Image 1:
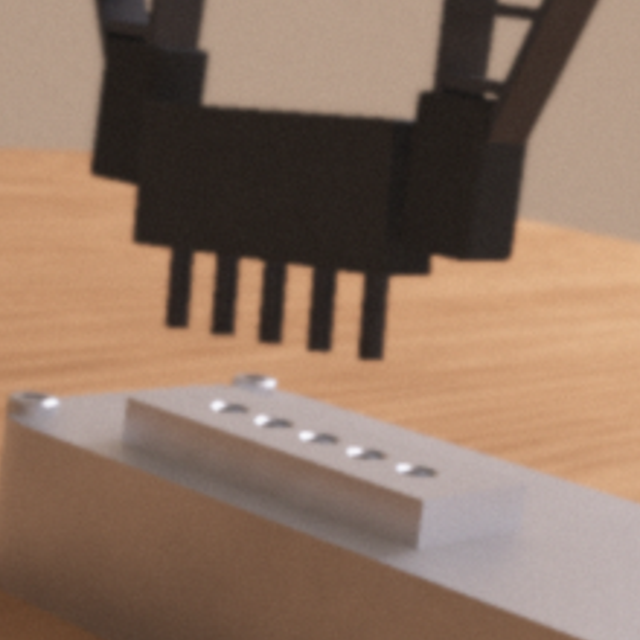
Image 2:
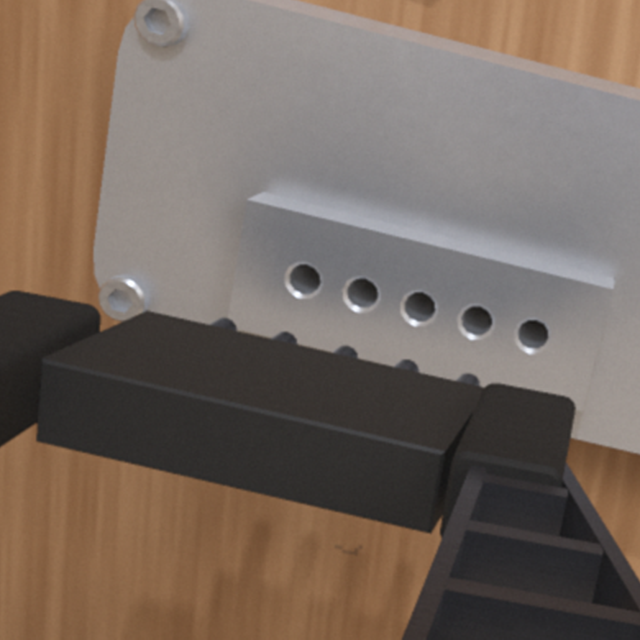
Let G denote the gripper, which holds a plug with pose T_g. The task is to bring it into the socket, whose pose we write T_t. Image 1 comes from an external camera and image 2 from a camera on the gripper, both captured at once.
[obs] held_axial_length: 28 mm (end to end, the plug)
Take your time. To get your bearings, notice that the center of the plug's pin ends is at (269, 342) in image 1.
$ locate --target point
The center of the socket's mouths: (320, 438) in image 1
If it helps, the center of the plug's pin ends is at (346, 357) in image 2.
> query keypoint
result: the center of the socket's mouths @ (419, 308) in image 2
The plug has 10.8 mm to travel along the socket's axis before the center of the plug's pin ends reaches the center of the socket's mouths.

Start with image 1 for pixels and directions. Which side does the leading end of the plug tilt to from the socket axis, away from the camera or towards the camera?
towards
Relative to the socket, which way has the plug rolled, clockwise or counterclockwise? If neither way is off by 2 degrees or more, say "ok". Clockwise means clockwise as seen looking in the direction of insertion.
counterclockwise
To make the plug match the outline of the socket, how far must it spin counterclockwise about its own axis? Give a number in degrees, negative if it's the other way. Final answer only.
-2.6
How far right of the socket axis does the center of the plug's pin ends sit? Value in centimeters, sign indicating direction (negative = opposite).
-0.76
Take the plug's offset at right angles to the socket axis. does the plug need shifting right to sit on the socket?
yes
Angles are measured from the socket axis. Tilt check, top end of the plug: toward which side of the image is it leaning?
Left
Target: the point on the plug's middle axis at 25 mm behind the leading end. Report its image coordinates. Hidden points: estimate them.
(285, 137)
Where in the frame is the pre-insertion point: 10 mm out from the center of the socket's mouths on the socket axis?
(331, 357)
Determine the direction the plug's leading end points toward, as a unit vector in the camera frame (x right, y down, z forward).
[-0.08, 1.00, -0.01]
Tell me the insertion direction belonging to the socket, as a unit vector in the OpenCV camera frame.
[-0.14, 0.99, 0.04]
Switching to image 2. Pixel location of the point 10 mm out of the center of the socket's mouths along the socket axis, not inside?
(400, 331)
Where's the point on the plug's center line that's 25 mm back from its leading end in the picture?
(251, 434)
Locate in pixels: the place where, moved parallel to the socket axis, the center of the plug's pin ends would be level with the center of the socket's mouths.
(370, 330)
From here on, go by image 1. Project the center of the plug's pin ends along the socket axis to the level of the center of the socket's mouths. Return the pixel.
(258, 429)
